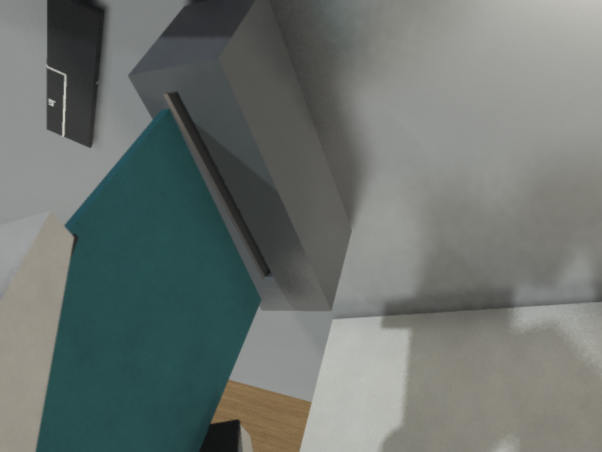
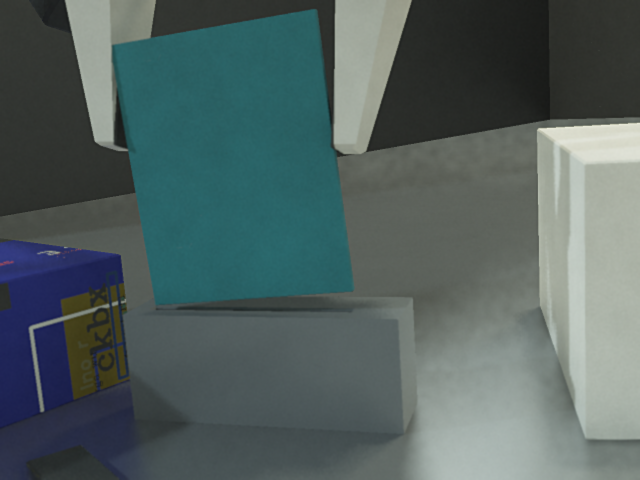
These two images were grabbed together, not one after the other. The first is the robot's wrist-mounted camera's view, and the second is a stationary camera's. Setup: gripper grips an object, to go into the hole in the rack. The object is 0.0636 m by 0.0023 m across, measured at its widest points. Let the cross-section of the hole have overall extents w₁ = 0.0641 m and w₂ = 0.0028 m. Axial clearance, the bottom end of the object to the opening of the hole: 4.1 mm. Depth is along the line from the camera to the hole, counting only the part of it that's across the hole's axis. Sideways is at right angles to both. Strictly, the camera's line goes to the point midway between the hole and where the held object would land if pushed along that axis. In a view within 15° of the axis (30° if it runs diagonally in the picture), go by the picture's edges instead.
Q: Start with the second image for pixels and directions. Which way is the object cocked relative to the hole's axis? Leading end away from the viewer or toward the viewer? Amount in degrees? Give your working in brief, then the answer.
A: If it were straight, the object would be seen about 76° from end-on
It's seen about 78° from end-on
Its back end leans 78 - 76 = 2° away from the viewer, so its leading end points toward the viewer
Final answer: toward, 2 deg
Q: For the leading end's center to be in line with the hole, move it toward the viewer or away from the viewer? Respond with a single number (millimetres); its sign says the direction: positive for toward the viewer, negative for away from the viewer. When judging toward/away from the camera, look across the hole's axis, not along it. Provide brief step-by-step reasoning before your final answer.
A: The second image: leading end at (251, 297), hole at (249, 309)
The first image: leading end at (217, 215), hole at (226, 198)
Let g be the gap along the axis, d the offset away from the second image's camera, and s the offset to the right in the second image
s ≈ 1.1 mm
In the second image it looks 3.2 mm out along the axis: 0.97 g + 0.26 d = 3.2
In the first image it looks 5.0 mm out along the axis: 0.75 g - 0.59 d + 0.29 s = 5.0
Solving: g = 4.0 mm, d = -2.8 mm
Final answer: -2.8
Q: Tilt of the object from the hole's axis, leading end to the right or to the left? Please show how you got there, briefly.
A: Leading end at (251, 297)
50 mm back along its center line: (225, 131)
If it were straight, that would be at (237, 130)
The difference has a component of 11.8 px to the left
At about 3.47 px/mm, that's 11.8 / 3.47 = 3.4 mm
Its back end leans asin(3.4 / 50) = 4° that way, so its leading end points to the right
Final answer: right
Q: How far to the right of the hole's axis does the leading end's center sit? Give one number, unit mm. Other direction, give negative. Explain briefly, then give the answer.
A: Leading end at (251, 297), hole at (249, 309)
Gap along the axis ≈ 4.1 mm
Pushed straight in, it lands at (252, 311)
Its miss has a component of 3.7 px to the right
Scale that way ≈ 3.32 px/mm
Offset = 3.7 / 3.32 = 1.1 mm
Final answer: 1.1
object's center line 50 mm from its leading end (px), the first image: (127, 376)
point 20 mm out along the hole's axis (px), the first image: (199, 255)
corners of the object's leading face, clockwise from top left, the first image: (162, 111), (170, 109), (261, 298), (254, 298)
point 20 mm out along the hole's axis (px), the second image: (243, 244)
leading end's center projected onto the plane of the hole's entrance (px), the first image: (222, 205)
